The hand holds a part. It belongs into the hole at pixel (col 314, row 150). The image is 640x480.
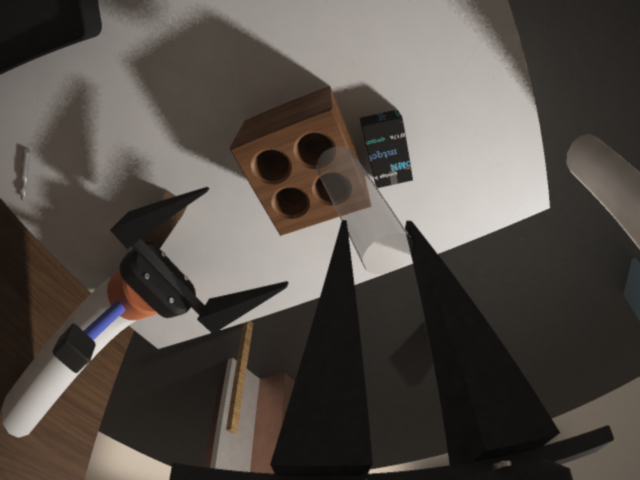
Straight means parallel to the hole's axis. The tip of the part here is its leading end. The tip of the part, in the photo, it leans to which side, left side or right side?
left
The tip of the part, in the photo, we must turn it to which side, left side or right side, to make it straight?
right
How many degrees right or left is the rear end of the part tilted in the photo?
15° right.
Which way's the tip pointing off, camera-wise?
Toward the camera.
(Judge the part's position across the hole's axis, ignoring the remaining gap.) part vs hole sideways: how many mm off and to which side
13.2 mm, right
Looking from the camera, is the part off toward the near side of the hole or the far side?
Near side
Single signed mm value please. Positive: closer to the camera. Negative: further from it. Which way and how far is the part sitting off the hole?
4.9
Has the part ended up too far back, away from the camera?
No
